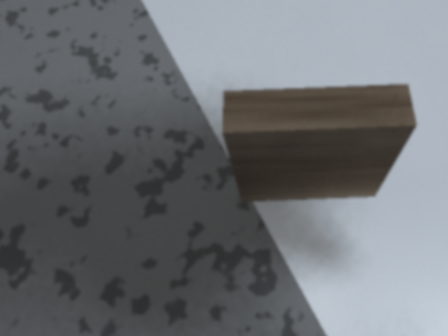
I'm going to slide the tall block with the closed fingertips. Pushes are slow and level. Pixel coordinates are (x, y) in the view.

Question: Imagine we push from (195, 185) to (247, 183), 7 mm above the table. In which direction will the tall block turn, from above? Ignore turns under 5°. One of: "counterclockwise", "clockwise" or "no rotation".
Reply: no rotation
